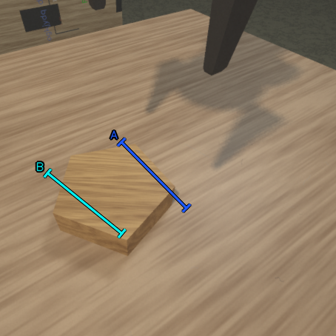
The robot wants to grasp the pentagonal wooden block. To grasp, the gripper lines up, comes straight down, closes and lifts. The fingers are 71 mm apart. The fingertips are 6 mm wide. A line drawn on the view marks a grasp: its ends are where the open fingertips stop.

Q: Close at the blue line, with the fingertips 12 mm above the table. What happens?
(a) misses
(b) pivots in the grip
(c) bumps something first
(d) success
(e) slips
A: d
